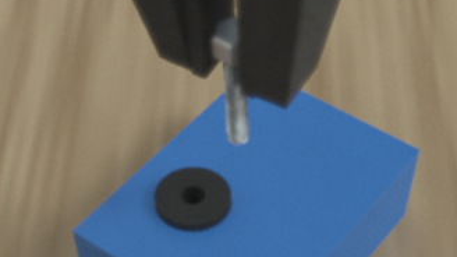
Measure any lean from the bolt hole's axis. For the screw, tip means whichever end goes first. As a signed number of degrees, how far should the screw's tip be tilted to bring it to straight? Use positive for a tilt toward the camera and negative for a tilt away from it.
+3.6°

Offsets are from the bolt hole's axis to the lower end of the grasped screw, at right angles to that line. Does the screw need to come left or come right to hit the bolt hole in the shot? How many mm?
Left, 6.7 mm

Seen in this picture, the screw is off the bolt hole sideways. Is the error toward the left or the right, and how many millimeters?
Toward the right, 6.7 mm

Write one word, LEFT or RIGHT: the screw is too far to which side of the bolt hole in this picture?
RIGHT

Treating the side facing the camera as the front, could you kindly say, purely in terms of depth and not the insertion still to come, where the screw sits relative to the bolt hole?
In front of it

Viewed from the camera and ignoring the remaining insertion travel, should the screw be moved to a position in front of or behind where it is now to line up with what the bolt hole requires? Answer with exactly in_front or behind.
behind

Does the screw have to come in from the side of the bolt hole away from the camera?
No

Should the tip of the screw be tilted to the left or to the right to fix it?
The tip should be tilted to the left.

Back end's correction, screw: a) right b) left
a
